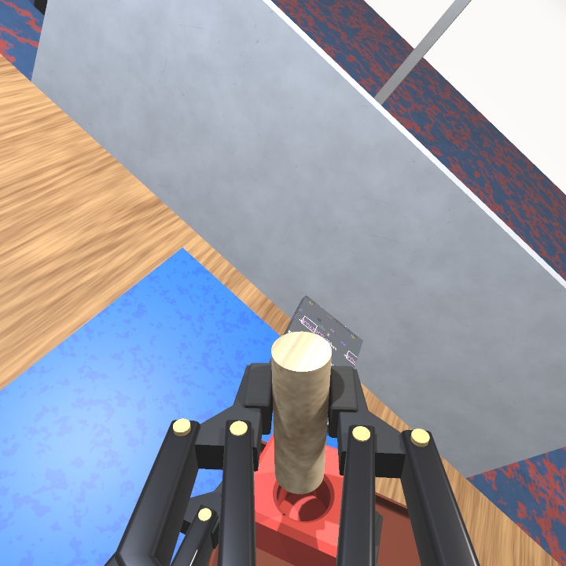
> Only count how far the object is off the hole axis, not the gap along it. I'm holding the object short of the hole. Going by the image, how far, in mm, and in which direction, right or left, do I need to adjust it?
2 mm, right
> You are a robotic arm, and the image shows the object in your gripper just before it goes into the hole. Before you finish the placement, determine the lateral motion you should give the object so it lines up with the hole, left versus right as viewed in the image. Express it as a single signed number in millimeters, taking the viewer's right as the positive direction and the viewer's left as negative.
+2 mm
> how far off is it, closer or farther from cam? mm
farther, 1 mm
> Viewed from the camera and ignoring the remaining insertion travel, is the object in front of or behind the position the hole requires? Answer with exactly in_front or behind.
behind
